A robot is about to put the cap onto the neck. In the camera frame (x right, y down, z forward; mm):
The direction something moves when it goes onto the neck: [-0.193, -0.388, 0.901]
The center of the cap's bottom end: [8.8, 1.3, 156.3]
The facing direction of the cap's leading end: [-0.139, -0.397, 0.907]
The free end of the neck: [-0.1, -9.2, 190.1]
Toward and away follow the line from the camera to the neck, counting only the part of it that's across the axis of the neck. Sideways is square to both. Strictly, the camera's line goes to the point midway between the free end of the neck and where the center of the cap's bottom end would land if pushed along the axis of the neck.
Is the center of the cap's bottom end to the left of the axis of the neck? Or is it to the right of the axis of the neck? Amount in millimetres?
right, 3 mm
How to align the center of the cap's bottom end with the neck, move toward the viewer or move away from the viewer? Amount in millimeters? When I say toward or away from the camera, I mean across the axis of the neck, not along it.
away, 2 mm
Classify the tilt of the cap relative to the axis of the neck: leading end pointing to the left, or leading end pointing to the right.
right
